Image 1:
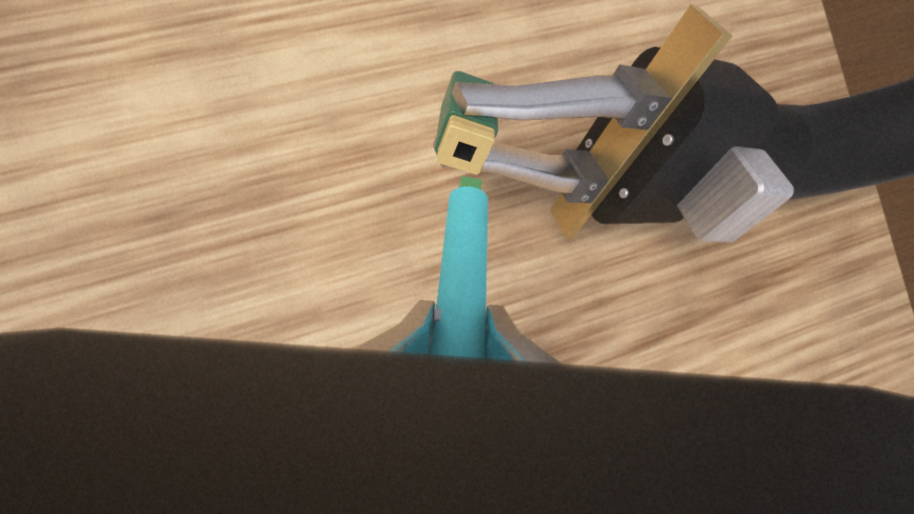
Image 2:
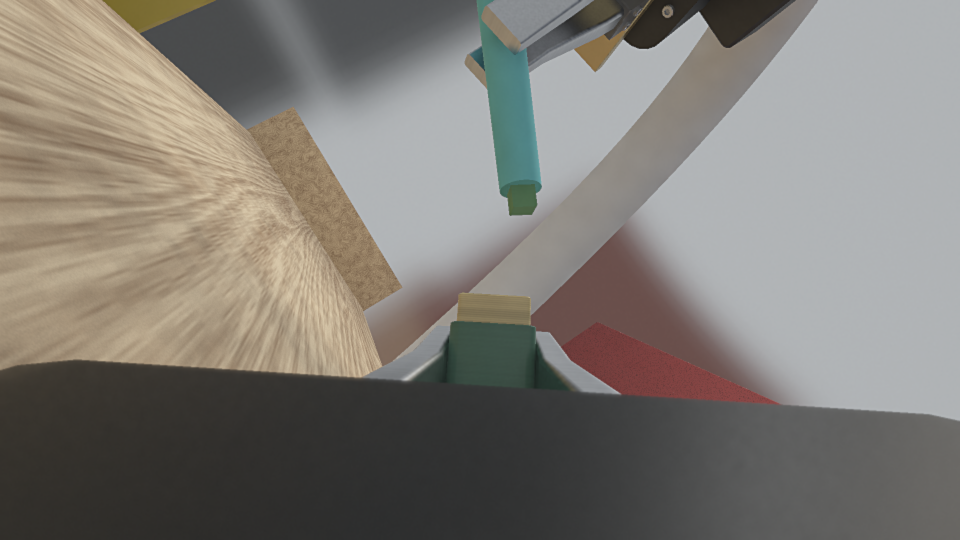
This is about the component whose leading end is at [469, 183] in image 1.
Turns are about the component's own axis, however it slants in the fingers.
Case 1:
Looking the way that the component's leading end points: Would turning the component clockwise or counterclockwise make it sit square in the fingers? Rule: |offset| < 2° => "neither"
counterclockwise
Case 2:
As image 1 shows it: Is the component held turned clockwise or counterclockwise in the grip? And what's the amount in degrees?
10° clockwise
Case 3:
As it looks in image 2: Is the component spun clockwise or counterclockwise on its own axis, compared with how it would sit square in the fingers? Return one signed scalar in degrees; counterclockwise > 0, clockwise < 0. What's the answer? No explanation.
10
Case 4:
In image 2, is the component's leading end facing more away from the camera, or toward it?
toward
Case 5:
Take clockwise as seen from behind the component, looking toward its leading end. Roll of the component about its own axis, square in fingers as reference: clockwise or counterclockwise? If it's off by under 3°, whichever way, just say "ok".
clockwise
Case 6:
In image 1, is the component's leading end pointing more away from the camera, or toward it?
away
